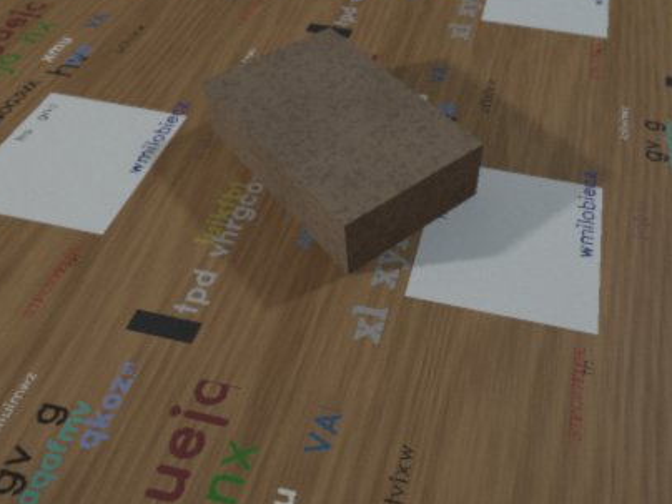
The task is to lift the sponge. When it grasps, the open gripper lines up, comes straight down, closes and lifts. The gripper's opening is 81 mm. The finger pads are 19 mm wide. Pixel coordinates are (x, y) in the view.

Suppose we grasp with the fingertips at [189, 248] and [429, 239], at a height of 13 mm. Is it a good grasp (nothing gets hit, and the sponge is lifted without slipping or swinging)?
No.
